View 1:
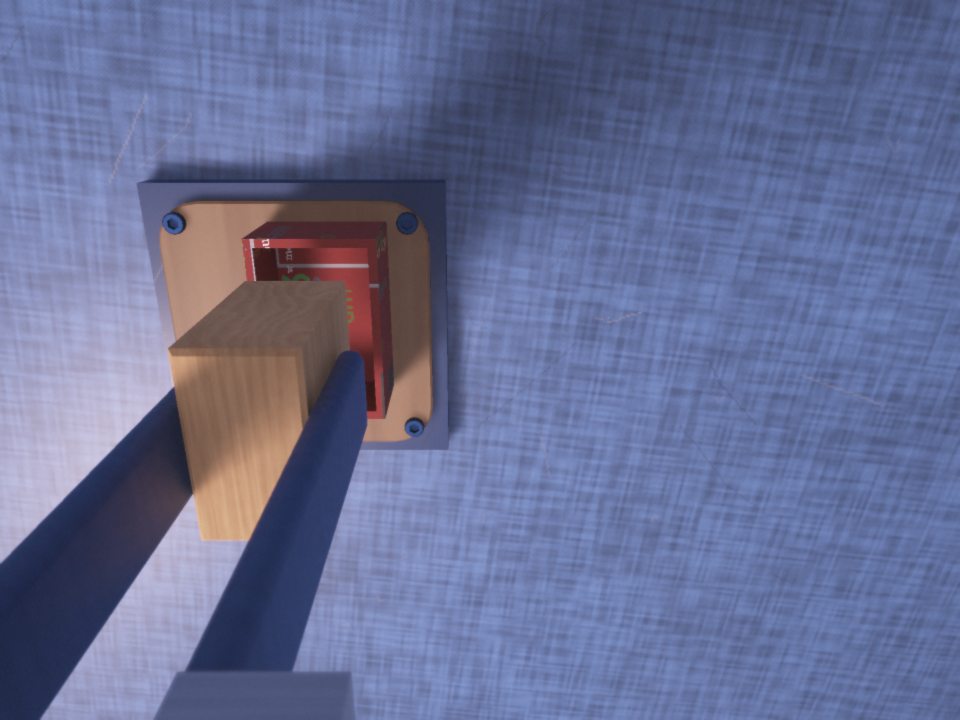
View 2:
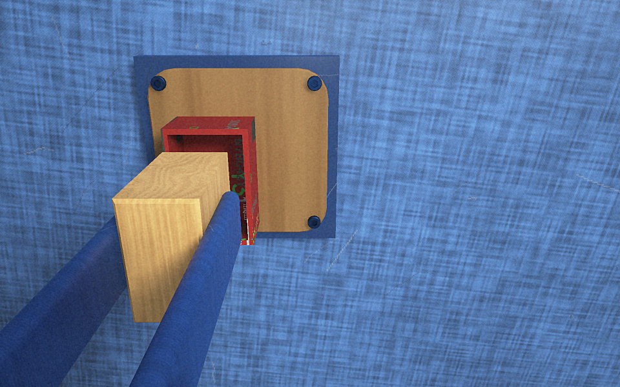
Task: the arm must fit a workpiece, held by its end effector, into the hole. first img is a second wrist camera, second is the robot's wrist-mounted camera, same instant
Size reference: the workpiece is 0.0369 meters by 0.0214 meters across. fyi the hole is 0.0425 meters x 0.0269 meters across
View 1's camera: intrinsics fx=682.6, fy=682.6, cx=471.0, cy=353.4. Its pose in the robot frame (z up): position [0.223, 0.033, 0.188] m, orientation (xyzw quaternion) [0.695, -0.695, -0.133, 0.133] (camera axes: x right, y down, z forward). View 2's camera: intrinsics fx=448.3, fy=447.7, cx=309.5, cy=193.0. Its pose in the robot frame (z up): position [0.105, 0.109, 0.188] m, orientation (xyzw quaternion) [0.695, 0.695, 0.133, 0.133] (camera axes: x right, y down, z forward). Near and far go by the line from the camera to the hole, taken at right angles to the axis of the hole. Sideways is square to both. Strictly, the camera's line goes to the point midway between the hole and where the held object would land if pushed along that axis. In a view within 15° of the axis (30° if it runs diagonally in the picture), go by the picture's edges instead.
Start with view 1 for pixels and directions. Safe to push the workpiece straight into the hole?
Yes. It's lined up and straight, so slide it straight in.
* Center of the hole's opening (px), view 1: (317, 333)
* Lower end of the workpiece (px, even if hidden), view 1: (303, 359)
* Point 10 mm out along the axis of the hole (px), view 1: (308, 348)
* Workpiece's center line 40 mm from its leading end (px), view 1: (250, 446)
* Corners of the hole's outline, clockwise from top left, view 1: (251, 248), (367, 248), (376, 411), (271, 411)
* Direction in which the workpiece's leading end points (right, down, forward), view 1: [0.00, -0.37, 0.93]
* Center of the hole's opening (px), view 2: (209, 189)
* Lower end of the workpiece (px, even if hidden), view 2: (200, 202)
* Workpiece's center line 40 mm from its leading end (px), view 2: (165, 262)
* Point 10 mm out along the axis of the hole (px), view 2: (203, 200)
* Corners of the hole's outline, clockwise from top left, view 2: (167, 134), (242, 134), (248, 240), (179, 240)
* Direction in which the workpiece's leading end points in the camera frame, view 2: [0.00, -0.37, 0.93]
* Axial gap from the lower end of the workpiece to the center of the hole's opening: 15 mm
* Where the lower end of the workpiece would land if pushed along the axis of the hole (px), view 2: (209, 187)
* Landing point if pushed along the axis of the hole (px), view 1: (317, 336)
